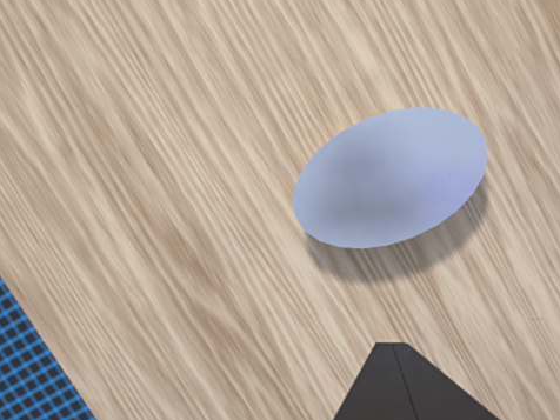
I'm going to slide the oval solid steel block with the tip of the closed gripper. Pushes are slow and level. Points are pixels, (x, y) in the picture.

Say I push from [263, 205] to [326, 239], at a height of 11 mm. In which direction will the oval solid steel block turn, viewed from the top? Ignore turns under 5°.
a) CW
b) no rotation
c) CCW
c
